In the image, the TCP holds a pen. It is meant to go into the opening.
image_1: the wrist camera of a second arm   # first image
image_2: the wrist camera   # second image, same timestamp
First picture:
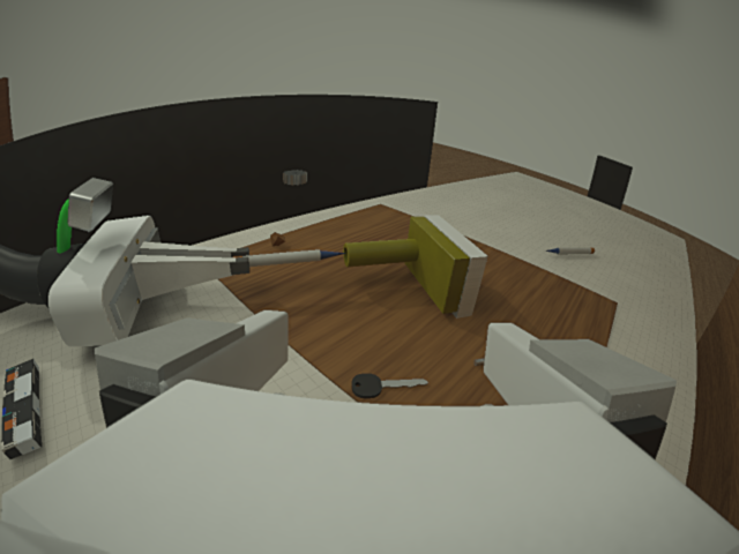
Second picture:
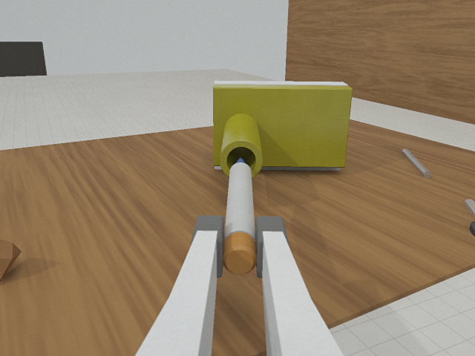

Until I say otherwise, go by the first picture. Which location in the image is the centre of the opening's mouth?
[345, 255]
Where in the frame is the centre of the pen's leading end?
[344, 253]
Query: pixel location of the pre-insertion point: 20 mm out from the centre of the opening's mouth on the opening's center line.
[324, 257]
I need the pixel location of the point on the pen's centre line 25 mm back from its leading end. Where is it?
[316, 255]
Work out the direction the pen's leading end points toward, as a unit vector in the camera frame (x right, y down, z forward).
[0.95, -0.09, 0.30]
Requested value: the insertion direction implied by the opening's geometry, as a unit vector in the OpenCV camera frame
[0.95, -0.09, 0.31]
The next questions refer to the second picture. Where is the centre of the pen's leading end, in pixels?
[240, 158]
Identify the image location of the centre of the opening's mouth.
[241, 161]
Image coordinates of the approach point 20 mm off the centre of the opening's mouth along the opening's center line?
[241, 173]
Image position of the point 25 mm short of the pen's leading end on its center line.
[240, 174]
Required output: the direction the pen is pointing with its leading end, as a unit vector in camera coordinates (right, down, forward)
[0.01, -0.34, 0.94]
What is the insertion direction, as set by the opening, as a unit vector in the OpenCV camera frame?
[0.01, -0.34, 0.94]
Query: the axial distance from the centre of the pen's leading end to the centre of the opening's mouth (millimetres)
1.4 mm
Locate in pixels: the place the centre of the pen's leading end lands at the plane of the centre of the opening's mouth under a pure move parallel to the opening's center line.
[240, 157]
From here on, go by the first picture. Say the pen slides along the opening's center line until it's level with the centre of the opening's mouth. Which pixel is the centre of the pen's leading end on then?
[345, 253]
